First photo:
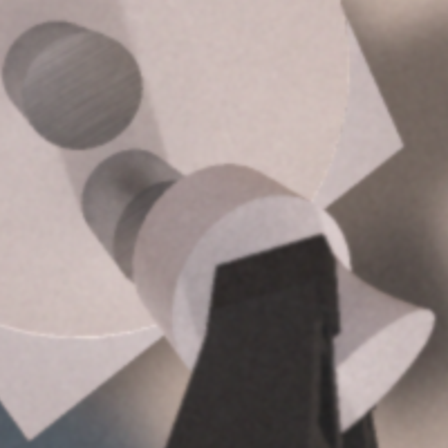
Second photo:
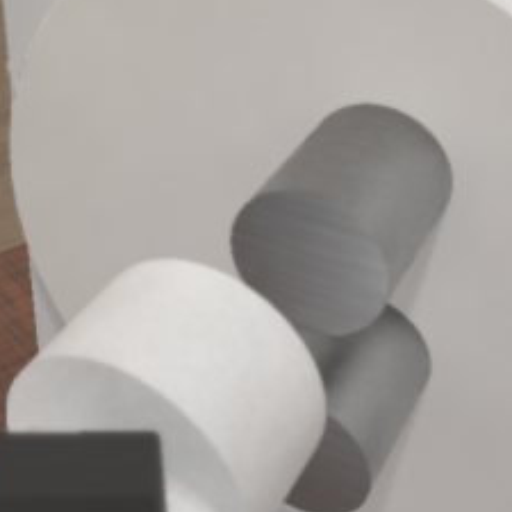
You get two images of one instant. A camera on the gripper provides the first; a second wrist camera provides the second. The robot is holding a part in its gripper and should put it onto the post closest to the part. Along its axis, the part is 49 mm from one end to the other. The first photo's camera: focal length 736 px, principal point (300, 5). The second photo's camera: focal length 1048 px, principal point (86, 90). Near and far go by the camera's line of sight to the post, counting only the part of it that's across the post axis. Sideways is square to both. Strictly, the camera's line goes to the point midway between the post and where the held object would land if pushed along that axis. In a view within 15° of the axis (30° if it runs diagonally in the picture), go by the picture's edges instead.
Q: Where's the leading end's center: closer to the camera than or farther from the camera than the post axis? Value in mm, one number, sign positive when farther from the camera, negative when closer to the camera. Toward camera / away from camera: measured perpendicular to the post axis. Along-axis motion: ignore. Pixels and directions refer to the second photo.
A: 5
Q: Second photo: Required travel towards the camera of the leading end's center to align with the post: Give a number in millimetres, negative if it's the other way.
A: 5
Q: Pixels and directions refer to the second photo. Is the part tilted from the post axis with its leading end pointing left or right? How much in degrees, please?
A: 0°
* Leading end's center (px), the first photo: (217, 248)
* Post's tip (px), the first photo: (168, 234)
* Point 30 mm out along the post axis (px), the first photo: (223, 290)
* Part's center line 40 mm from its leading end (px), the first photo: (328, 349)
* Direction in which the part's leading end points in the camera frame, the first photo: [-0.49, -0.07, 0.87]
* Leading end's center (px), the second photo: (206, 367)
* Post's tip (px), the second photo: (305, 264)
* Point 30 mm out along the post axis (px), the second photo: (204, 395)
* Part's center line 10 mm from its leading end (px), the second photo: (167, 416)
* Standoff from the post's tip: 22 mm
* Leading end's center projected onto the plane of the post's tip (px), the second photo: (280, 274)
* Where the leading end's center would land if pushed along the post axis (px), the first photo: (176, 212)
